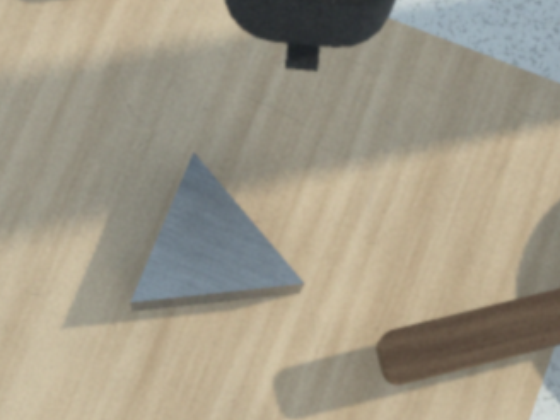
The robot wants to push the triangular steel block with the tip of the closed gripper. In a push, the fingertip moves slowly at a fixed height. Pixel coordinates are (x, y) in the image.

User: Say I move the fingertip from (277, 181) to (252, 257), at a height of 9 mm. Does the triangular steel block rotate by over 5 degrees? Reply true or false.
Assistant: true
